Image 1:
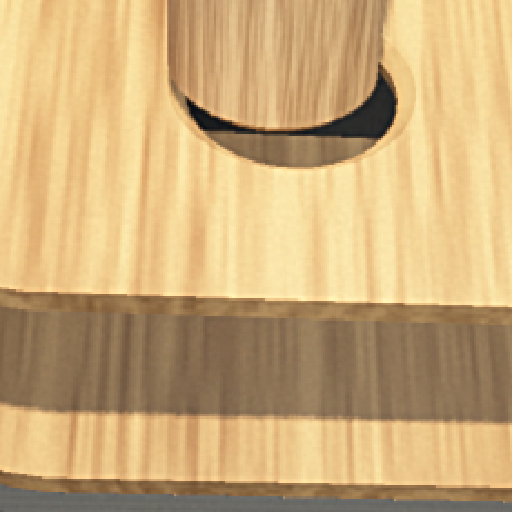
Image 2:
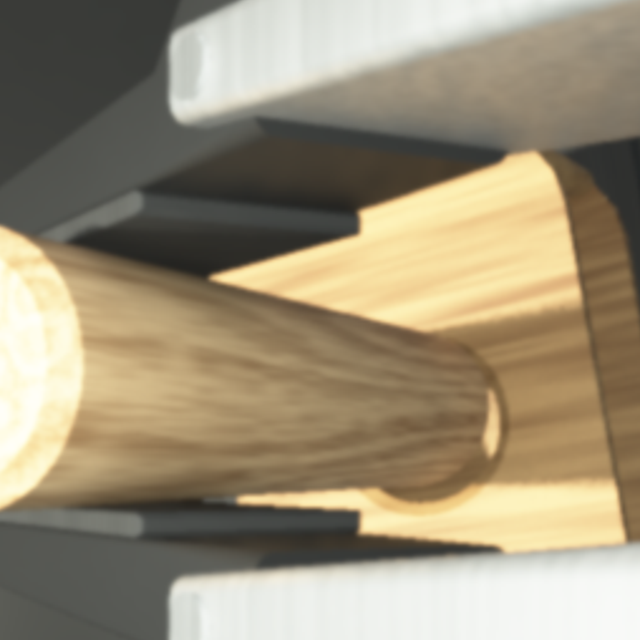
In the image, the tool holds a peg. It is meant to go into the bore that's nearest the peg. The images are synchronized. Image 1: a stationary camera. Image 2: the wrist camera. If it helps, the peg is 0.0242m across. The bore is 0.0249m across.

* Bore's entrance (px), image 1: (292,85)
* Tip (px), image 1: (272,76)
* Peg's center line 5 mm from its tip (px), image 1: (274,39)
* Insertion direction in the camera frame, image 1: [-0.10, 0.58, 0.81]
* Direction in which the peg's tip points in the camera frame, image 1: [-0.11, 0.63, 0.77]
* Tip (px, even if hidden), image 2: (414,409)
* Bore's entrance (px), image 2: (416,424)
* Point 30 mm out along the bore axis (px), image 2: (328,420)
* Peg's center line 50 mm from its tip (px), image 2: (273,397)
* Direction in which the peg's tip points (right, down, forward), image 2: [0.60, -0.01, 0.80]
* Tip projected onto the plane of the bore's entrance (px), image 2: (416,409)
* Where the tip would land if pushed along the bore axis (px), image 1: (272,81)

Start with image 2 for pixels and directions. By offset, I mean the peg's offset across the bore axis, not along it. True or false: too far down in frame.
False

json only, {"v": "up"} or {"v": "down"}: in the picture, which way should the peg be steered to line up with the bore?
{"v": "down"}

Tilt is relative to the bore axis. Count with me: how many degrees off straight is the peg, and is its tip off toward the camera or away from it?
3 degrees, away from the camera.

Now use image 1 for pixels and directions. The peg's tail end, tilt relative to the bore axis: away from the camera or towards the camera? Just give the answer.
Away

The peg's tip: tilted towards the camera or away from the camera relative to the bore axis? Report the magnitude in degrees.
Towards, 3°
